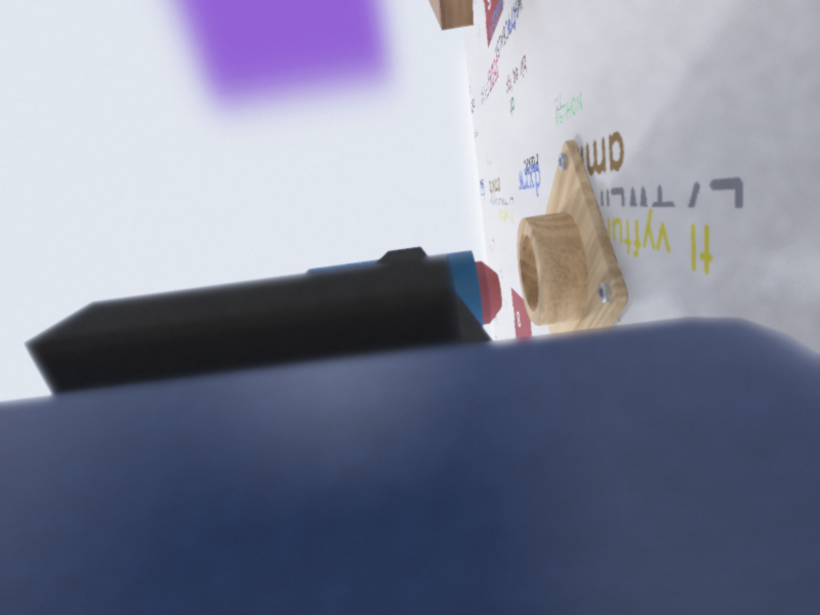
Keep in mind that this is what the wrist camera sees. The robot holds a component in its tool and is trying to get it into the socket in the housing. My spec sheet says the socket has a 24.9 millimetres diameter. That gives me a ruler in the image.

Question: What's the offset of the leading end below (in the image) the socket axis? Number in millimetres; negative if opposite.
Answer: +5.0
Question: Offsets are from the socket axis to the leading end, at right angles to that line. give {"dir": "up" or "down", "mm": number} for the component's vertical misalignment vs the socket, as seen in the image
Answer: {"dir": "down", "mm": 5.0}
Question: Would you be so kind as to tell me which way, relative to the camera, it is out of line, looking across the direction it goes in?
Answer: Away from the camera
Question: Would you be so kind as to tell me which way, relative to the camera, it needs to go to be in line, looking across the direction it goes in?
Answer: Toward the camera
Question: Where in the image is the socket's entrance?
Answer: (528, 272)
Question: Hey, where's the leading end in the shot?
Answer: (498, 290)
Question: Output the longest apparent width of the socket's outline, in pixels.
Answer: 74 px
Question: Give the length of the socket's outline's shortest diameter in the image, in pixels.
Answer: 15 px
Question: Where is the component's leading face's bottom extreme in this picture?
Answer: (501, 308)
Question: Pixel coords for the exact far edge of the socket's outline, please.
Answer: (521, 273)
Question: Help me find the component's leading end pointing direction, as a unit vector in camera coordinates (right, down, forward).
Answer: [0.99, -0.13, -0.06]
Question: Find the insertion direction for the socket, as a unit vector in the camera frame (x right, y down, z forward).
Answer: [0.99, -0.13, -0.06]
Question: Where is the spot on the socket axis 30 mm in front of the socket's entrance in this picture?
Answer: (439, 283)
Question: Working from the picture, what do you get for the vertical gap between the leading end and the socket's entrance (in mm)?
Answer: 9.9 mm
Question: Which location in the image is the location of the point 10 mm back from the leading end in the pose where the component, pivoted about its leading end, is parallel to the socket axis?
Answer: (470, 294)
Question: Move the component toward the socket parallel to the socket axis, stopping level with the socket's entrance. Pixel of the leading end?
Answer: (527, 286)
